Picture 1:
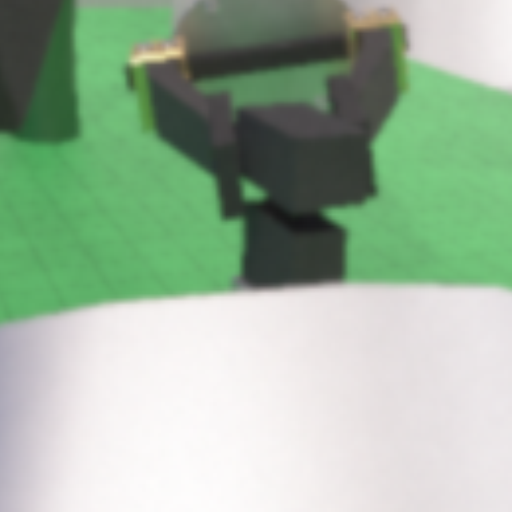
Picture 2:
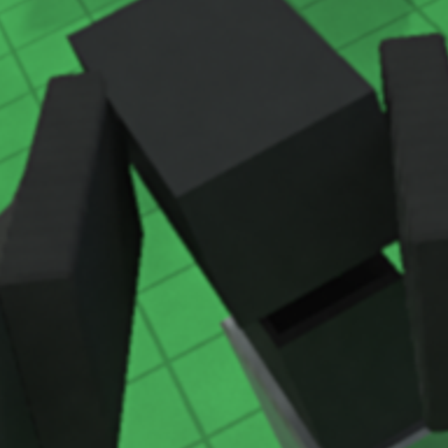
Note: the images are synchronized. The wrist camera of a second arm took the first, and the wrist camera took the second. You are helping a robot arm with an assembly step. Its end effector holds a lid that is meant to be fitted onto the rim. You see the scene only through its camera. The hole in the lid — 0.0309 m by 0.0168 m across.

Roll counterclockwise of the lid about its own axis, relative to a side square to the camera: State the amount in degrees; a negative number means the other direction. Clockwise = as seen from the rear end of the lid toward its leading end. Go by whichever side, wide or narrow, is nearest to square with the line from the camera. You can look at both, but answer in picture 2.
10
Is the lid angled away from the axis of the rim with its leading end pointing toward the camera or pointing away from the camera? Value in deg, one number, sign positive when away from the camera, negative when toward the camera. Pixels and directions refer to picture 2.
0
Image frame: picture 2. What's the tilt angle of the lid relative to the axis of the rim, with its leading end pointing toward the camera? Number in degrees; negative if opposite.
0
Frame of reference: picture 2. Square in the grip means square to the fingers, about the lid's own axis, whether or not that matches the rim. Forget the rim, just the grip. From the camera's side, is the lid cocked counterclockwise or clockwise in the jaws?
counterclockwise
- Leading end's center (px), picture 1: (297, 188)
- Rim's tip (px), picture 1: (294, 213)
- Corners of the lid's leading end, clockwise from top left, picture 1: (232, 173), (300, 166), (366, 205), (292, 215)
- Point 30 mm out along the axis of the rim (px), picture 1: (300, 101)
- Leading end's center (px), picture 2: (263, 192)
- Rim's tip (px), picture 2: (284, 238)
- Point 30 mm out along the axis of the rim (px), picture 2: (195, 30)
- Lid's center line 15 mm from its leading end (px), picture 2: (219, 88)
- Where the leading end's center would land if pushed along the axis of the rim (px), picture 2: (281, 235)
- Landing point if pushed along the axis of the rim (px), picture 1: (295, 214)
